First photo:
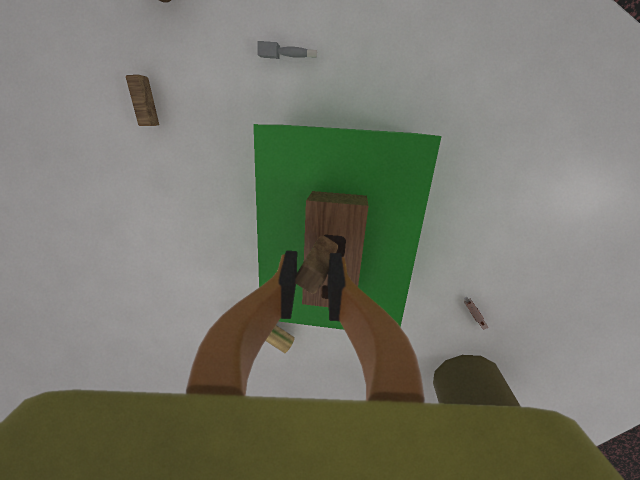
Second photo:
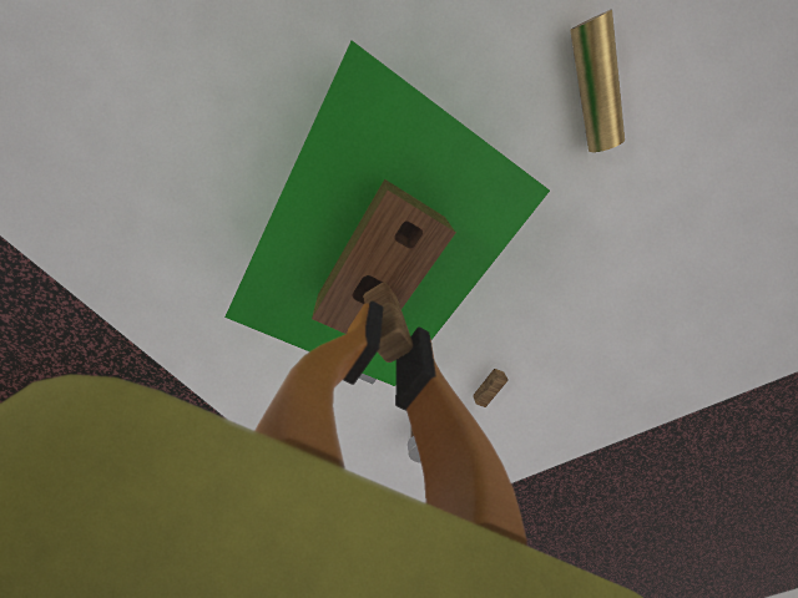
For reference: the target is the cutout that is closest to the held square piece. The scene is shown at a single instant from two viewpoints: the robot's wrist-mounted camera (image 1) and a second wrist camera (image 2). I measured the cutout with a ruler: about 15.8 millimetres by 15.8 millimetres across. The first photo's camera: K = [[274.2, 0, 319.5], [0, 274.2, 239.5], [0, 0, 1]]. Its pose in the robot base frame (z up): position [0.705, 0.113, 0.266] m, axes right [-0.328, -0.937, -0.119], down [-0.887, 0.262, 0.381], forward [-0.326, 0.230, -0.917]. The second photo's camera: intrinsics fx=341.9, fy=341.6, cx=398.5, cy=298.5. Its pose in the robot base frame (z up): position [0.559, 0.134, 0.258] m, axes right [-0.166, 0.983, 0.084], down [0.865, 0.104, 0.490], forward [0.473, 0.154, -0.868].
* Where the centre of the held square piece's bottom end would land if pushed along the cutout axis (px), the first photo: (325, 246)
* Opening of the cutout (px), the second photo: (371, 292)
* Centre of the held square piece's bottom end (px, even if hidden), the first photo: (325, 247)
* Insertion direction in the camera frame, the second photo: [-0.08, -0.49, 0.87]
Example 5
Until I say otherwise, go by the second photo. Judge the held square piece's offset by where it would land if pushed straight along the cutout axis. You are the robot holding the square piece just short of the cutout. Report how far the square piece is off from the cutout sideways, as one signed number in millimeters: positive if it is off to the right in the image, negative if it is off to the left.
+4.4 mm
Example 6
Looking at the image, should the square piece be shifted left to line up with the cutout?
Yes
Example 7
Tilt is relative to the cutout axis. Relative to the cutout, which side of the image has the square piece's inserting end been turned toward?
Left
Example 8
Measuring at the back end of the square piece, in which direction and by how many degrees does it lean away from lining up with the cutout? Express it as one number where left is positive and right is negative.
-5.8°
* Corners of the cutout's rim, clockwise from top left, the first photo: (321, 234), (346, 236), (344, 258), (320, 256)
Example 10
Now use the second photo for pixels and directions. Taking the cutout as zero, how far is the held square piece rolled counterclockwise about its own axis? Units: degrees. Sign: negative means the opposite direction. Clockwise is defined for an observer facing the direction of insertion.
-27.4
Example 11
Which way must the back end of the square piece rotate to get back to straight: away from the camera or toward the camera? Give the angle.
Toward the camera, 2.2°
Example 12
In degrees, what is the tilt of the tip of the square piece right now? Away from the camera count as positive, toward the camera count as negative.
-2.2°
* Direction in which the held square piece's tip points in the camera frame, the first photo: [0.22, -0.39, 0.89]
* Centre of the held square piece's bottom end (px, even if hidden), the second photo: (380, 296)
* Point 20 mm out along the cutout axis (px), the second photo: (371, 313)
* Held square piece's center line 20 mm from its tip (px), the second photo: (386, 318)
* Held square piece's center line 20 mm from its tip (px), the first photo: (318, 261)
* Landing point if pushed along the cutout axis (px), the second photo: (380, 295)
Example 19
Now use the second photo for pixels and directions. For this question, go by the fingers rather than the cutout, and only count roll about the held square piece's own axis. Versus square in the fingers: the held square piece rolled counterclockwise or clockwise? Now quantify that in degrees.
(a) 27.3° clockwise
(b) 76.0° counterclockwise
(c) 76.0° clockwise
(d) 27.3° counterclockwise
a
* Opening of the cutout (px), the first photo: (333, 246)
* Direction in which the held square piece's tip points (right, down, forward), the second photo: [-0.18, -0.51, 0.84]
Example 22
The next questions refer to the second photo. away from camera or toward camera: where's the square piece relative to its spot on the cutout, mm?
away from camera, 2.3 mm
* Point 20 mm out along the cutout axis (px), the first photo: (330, 260)
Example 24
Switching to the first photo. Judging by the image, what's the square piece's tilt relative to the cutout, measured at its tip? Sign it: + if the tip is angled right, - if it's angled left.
5.8°
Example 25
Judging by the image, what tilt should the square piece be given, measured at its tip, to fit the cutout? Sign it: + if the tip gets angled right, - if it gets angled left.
-5.8°
